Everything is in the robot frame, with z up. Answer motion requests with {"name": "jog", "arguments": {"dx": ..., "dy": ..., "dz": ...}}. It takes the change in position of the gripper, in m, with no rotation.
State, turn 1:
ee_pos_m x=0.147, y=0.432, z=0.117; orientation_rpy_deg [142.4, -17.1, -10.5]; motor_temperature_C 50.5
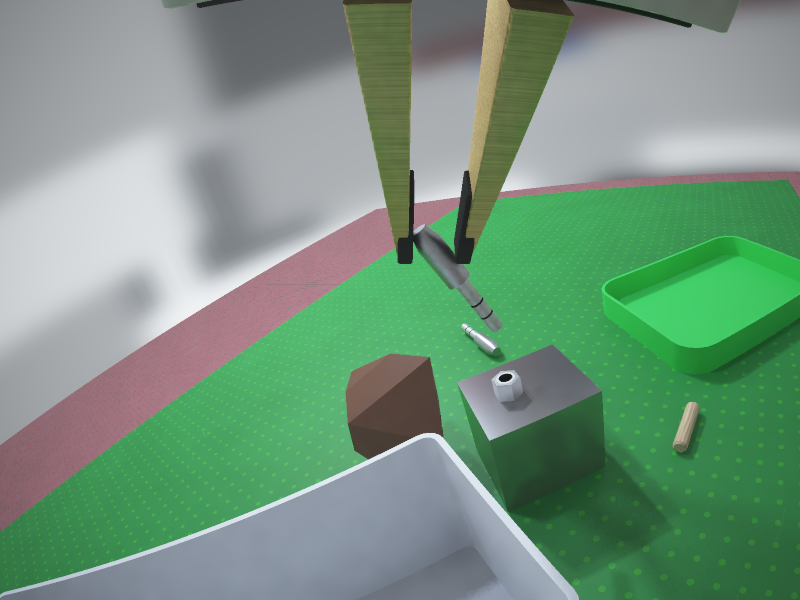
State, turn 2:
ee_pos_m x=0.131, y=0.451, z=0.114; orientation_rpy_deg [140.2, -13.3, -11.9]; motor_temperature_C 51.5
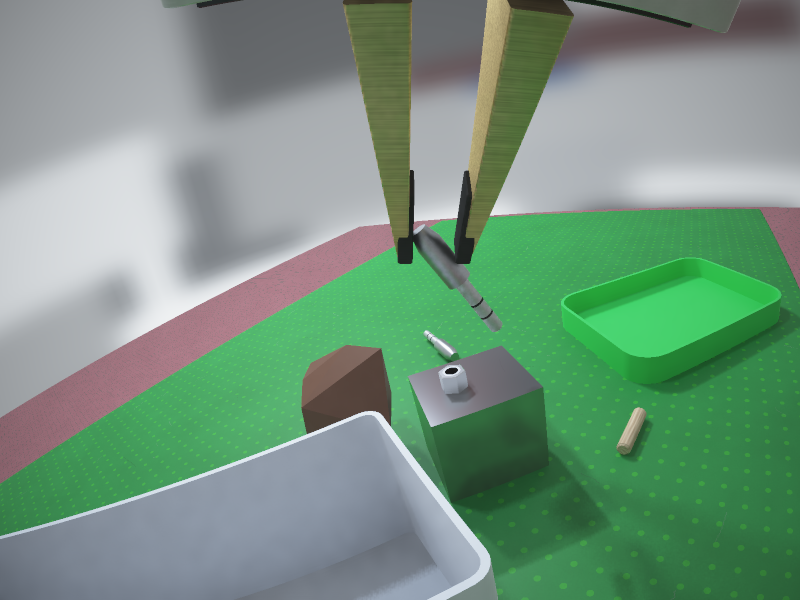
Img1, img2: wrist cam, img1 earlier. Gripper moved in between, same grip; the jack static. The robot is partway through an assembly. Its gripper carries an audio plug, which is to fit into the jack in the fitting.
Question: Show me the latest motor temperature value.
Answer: 51.5 C
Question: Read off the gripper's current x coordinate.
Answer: 0.131
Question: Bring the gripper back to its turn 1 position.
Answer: {"name": "jog", "arguments": {"dx": 0.016, "dy": -0.019, "dz": 0.003}}
